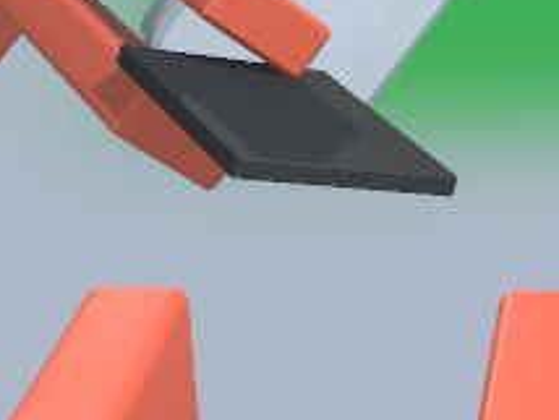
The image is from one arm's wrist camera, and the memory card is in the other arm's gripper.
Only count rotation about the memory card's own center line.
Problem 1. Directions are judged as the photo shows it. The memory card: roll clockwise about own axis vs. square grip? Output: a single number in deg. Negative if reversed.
-24

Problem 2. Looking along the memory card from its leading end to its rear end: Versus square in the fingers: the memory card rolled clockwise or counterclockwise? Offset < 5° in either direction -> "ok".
Counterclockwise

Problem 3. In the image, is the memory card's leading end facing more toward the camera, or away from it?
Toward

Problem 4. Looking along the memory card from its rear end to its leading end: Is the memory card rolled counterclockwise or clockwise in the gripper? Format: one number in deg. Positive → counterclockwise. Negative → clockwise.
-24
